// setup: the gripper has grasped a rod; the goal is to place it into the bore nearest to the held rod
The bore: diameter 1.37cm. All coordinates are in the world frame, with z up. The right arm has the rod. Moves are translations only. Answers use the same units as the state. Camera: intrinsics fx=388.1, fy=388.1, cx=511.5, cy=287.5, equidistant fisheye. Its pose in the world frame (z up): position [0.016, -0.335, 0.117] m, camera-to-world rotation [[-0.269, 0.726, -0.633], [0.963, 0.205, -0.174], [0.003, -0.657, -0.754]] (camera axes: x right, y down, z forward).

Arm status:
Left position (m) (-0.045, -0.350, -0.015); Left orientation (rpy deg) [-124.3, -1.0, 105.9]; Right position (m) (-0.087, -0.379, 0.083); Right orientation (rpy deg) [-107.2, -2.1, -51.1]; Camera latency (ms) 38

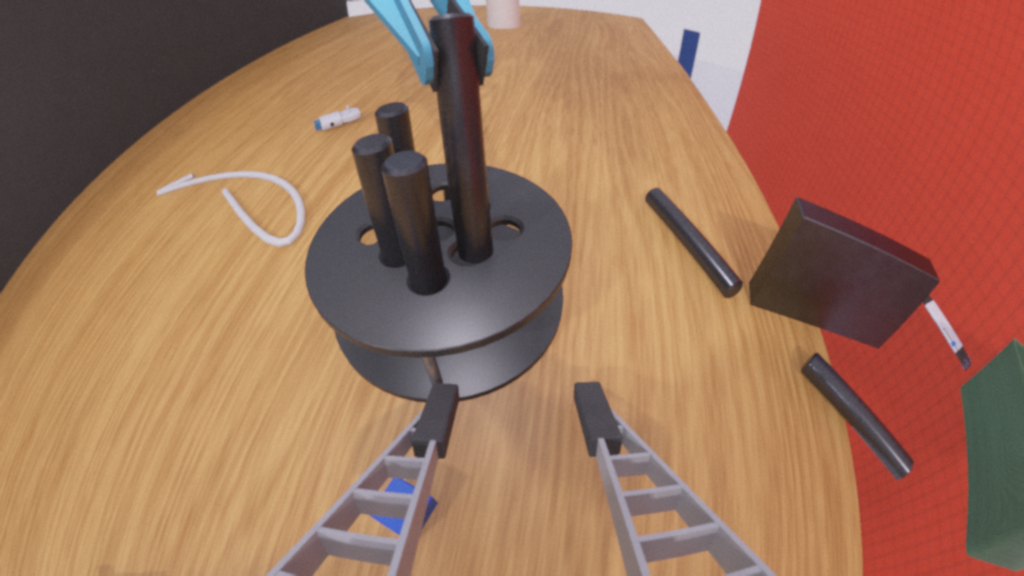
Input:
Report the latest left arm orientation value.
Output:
[-124.3, -1.0, 105.9]

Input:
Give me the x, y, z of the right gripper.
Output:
(-0.087, -0.379, 0.083)
